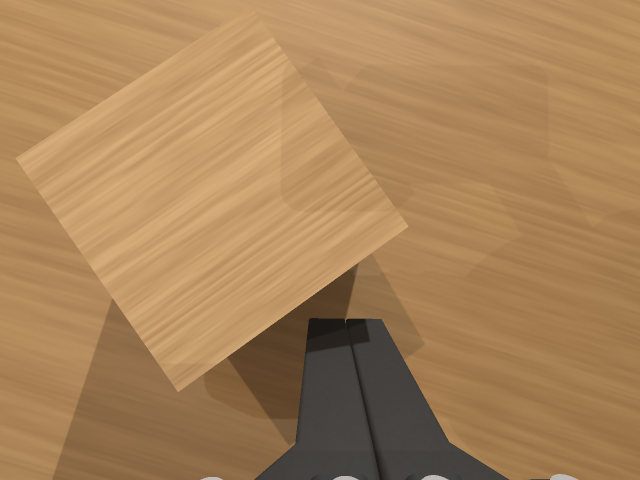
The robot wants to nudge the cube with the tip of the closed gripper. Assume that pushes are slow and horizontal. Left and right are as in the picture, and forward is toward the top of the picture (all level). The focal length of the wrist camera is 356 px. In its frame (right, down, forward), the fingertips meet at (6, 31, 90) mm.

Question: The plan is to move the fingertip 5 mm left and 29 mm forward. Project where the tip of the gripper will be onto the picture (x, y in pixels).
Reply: (322, 245)

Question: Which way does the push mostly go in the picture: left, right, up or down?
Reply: up

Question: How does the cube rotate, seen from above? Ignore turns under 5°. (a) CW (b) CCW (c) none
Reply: b

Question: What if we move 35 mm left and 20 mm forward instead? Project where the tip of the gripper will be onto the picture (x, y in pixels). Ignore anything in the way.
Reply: (204, 282)
